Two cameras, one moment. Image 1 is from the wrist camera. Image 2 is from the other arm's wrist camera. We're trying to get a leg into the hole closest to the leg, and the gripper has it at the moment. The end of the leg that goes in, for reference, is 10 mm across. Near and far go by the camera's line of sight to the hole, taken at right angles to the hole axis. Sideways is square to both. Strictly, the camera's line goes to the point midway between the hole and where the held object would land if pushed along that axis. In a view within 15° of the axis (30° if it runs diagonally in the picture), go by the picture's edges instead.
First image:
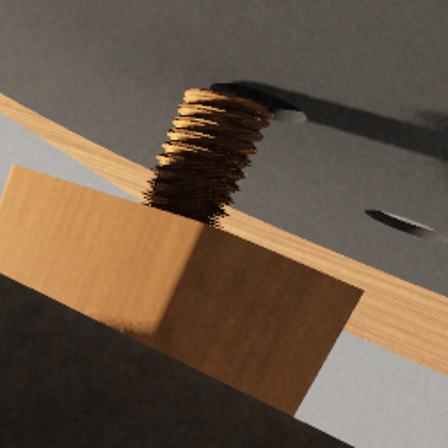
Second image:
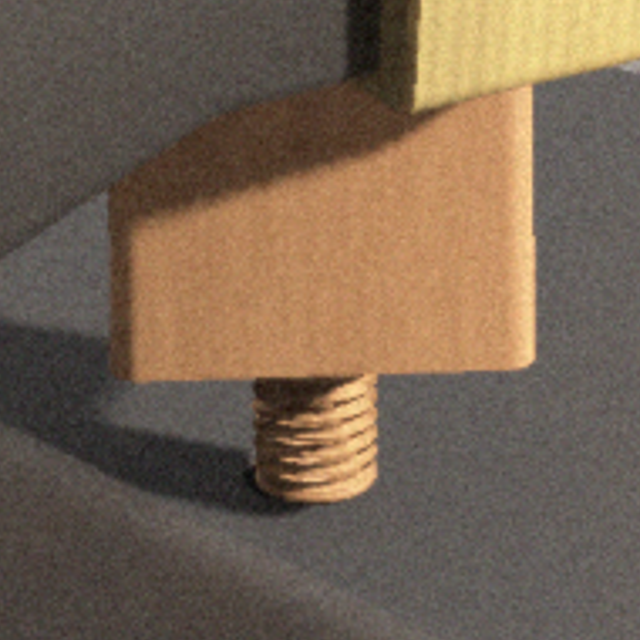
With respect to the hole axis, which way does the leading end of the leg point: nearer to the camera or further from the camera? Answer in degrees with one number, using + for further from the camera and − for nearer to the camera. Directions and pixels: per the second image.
-5
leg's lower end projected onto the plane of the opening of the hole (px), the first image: [236, 89]
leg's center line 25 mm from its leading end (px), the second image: [312, 177]
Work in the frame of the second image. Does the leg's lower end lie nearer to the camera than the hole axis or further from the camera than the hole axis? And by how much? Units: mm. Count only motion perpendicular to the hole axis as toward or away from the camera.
nearer, 4 mm
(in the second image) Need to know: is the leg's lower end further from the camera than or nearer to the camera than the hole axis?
nearer
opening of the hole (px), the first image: [256, 103]
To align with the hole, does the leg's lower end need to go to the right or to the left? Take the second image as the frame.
left
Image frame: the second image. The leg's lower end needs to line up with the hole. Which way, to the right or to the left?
left
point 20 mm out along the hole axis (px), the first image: [173, 249]
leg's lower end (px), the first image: [228, 101]
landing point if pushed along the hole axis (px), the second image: [314, 495]
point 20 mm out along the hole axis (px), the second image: [317, 248]
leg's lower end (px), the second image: [315, 477]
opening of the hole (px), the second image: [306, 470]
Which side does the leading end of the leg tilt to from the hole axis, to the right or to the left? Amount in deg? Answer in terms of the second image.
right, 3 deg
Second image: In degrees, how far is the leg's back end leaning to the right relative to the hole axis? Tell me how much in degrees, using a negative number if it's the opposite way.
-3
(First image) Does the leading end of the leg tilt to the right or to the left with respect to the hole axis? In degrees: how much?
left, 5 deg
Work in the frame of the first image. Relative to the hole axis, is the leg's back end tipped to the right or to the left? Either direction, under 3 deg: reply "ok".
right
